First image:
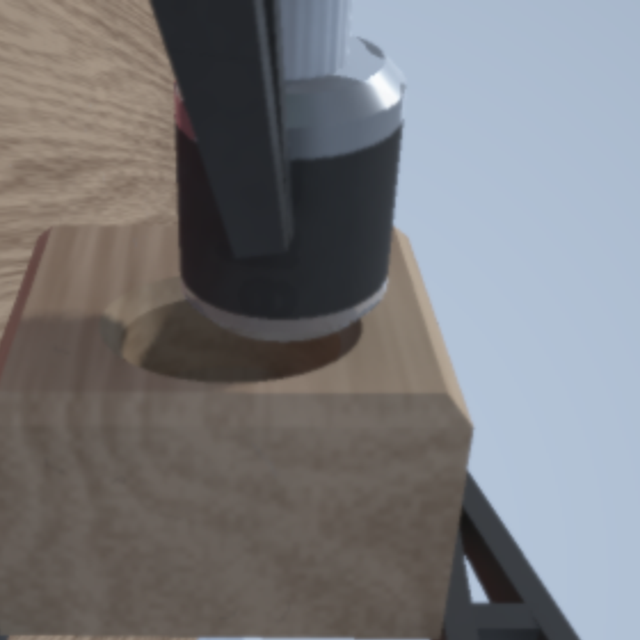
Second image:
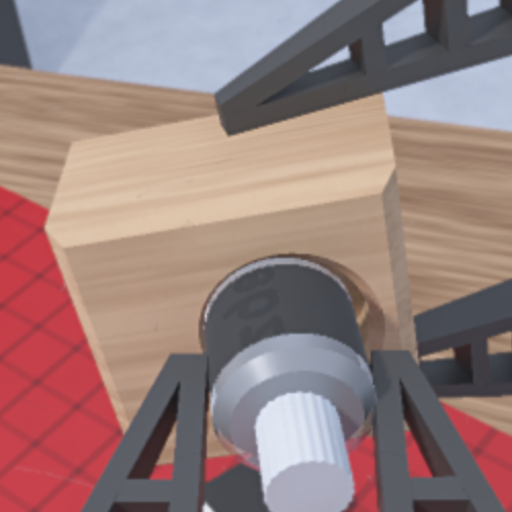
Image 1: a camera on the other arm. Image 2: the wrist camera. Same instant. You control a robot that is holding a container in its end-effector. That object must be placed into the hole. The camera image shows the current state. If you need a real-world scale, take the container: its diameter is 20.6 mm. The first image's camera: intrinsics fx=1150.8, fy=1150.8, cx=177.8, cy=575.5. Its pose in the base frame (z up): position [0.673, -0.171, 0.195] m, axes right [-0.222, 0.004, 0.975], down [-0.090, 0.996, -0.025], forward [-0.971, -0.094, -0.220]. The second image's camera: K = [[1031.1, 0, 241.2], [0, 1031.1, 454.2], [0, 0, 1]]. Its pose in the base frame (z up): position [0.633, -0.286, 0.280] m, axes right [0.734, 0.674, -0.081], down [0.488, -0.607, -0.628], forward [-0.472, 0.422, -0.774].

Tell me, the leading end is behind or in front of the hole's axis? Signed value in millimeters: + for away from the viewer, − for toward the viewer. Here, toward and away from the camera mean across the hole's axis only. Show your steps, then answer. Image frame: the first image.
The first image: leading end at (282, 298), hole at (230, 322)
The second image: leading end at (277, 314), hole at (291, 333)
Let g be the gap along the axis, d the offset away from the first image's camera, and s the offset to the right in the first image
s ≈ 5.2 mm
In the first image it looks 2.4 mm out along the axis: 0.91 g + 0.41 d - 0.01 s = 2.4
In the second image it looks -1.9 mm across the axis (right is positive): -0.99 d - 0.13 s = -1.9
Solving: g = 2.1 mm, d = 1.2 mm
So: 1.2
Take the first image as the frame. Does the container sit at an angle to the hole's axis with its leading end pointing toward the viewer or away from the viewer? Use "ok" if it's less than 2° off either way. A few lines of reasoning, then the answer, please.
If it were straight, the container would be seen about 67° from end-on
It's seen about 61° from end-on
Its back end leans 67 - 61 = 6° toward the viewer, so its leading end points away from the viewer
So: Away
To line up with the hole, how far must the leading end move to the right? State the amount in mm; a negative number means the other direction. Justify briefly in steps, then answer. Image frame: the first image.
Leading end at (282, 298), hole at (230, 322)
Gap along the axis ≈ 2.2 mm
Pushed straight in, it lands at (281, 318)
Its miss has a component of 51.2 px to the right
Scale that way ≈ 9.77 px/mm
Offset = 51.2 / 9.77 = 5.2 mm
So: -5.2
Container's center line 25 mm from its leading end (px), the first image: (290, 40)
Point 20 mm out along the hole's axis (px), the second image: (292, 425)
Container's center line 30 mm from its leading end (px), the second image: (303, 461)
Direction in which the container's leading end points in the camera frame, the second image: [-0.08, -0.68, 0.73]
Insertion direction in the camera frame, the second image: [0.03, -0.68, 0.73]
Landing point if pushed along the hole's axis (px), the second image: (277, 305)
